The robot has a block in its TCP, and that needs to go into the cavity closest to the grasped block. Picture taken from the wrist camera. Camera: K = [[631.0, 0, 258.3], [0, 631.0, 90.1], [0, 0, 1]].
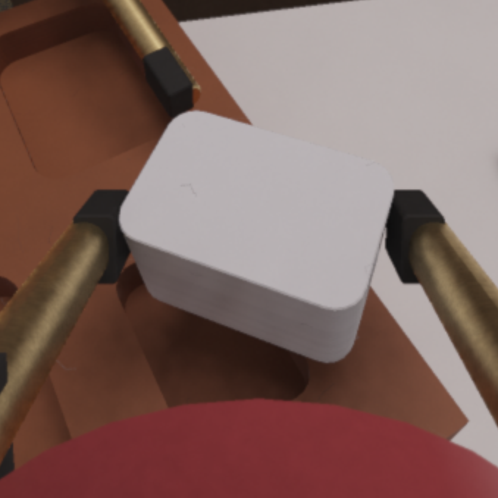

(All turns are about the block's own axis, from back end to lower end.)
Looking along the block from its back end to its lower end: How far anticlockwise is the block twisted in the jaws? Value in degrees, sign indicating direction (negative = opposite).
-21
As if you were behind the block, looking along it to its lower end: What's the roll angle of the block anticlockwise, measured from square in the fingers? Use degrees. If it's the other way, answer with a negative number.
-21
